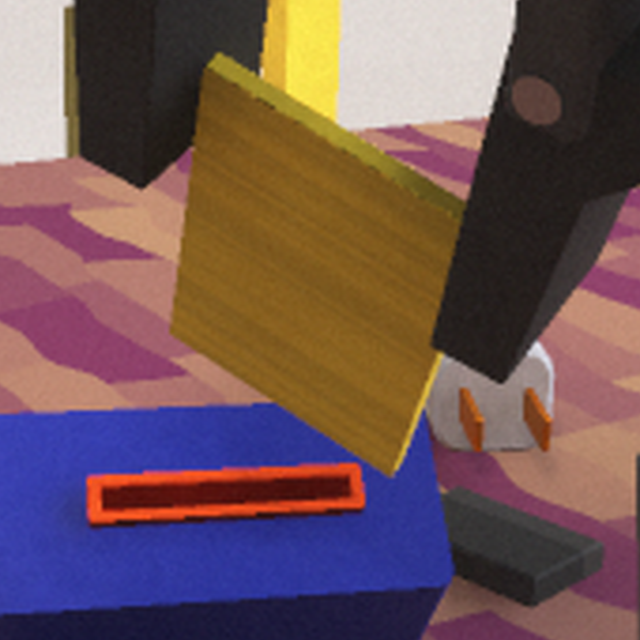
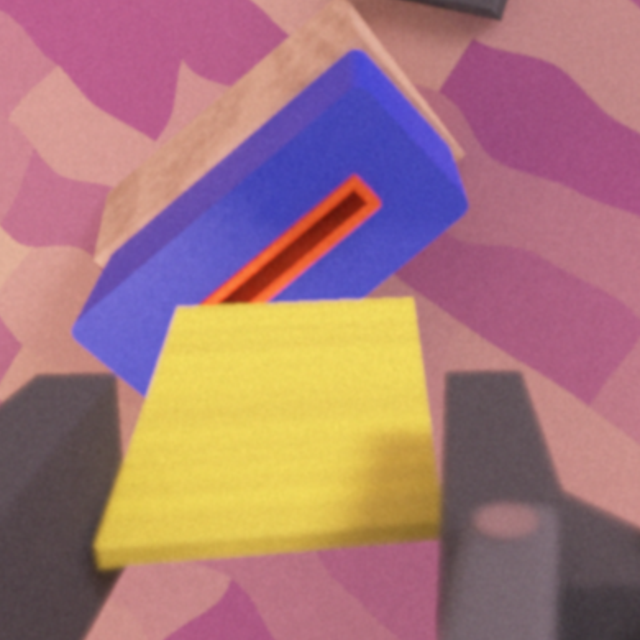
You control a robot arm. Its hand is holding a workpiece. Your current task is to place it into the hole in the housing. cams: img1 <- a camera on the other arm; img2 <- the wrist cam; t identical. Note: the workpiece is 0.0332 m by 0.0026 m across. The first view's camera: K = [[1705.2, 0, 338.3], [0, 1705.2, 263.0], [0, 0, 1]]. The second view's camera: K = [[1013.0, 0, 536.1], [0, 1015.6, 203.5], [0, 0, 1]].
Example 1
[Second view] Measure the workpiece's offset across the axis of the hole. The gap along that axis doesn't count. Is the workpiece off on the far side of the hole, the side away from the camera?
No
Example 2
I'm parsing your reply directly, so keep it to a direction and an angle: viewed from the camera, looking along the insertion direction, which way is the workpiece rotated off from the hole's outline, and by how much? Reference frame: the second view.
clockwise 41°
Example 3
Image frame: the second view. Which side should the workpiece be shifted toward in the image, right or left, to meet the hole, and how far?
Left, 2.8 mm
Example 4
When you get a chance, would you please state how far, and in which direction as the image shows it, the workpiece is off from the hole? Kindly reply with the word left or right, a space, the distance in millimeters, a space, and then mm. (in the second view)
right 2.8 mm
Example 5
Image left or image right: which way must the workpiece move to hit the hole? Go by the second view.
Image left
